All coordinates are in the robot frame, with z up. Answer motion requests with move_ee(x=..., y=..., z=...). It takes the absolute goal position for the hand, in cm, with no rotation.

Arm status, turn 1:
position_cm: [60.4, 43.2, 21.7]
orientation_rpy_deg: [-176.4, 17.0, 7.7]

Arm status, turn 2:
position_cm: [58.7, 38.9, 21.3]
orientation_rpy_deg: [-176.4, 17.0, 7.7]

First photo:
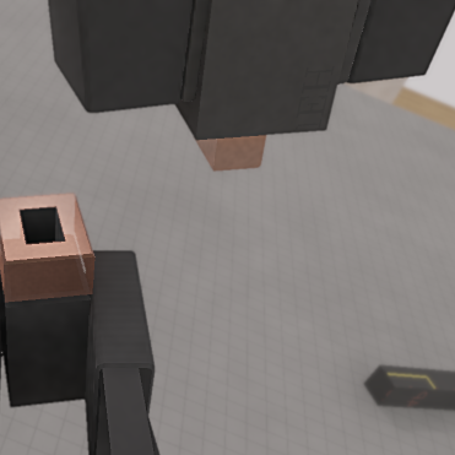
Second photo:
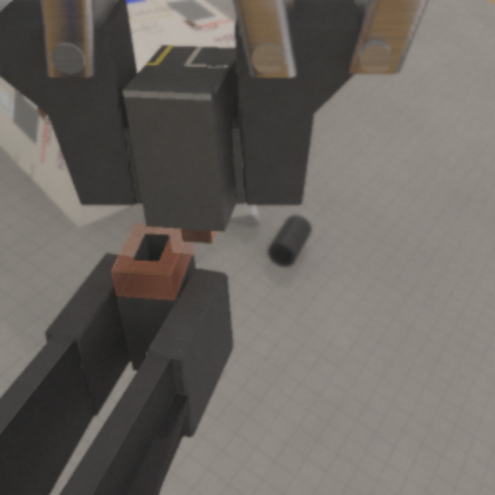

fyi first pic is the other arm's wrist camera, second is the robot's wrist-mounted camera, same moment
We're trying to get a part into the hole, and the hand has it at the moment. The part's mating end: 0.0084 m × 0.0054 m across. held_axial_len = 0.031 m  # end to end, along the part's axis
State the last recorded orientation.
[-176.4, 17.0, 7.7]
